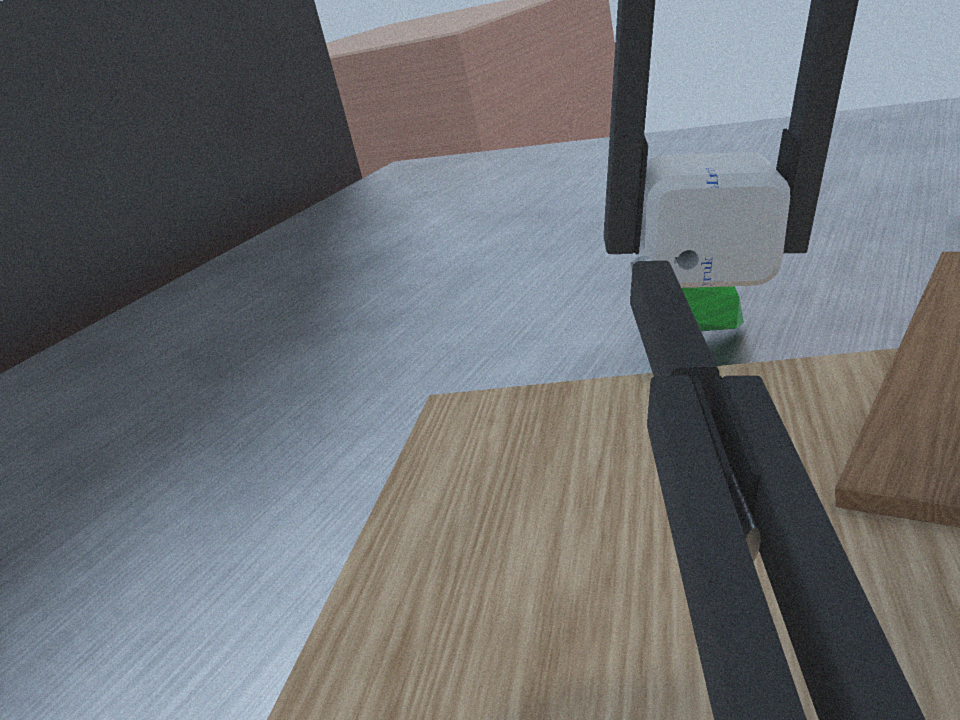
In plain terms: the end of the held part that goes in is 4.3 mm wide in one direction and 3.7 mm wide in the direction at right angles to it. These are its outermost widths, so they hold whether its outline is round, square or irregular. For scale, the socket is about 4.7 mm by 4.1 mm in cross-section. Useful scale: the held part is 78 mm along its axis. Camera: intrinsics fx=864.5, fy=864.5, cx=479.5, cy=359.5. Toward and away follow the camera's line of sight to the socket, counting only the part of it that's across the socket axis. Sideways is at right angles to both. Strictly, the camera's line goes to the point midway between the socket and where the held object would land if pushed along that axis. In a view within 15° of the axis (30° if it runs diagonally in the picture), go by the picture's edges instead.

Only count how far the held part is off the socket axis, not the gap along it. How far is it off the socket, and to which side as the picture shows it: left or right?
8 mm to the left
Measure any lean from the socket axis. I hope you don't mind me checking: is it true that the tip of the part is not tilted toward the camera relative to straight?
No
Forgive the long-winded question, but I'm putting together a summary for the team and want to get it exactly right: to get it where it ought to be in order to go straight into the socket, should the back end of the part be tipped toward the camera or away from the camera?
Toward
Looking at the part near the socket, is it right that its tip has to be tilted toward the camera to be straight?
No
